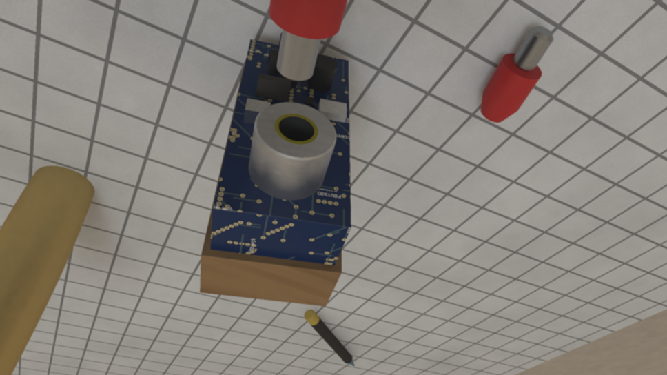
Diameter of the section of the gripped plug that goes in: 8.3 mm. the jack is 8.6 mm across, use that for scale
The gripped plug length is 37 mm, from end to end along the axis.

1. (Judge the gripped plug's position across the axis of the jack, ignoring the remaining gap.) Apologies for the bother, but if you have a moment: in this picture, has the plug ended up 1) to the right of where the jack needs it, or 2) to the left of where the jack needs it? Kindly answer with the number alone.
2
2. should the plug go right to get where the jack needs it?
yes
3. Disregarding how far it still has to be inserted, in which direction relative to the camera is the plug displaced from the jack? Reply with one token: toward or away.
away
